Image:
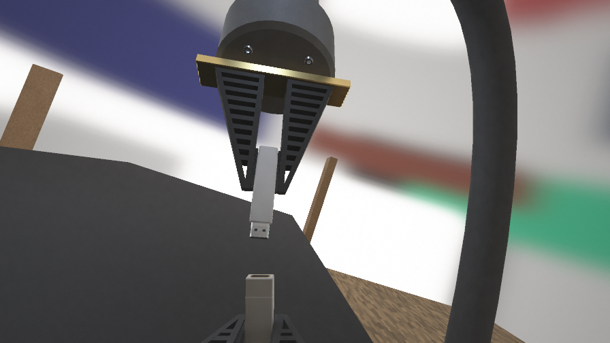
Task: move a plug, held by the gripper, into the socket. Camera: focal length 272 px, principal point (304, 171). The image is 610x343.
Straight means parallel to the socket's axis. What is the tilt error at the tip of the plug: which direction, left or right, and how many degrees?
Left, 5°

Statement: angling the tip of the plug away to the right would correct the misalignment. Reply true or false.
true

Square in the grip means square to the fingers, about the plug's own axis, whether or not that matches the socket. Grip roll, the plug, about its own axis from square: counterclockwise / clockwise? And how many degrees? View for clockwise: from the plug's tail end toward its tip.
0°

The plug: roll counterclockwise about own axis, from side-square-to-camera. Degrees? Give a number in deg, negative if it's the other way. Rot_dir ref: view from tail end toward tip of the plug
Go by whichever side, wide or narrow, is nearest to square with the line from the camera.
1

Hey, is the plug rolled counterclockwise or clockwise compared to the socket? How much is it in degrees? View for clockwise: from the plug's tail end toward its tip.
Counterclockwise, 11°

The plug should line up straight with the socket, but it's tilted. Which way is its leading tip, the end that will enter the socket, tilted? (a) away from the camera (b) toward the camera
b

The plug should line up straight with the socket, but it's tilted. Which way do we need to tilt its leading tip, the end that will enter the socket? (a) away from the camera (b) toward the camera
a

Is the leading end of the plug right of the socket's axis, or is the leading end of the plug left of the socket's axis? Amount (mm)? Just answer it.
Left, 0.7 mm

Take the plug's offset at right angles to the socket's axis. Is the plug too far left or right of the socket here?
left
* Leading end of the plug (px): (258, 238)
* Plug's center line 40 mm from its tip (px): (267, 159)
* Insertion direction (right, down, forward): [0.00, 1.00, -0.07]
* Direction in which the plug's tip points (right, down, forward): [-0.03, 0.89, -0.46]
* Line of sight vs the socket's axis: 73°
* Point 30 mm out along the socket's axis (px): (260, 209)
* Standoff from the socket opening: 17.5 mm
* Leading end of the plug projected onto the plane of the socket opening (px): (258, 278)
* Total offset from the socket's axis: 3.4 mm
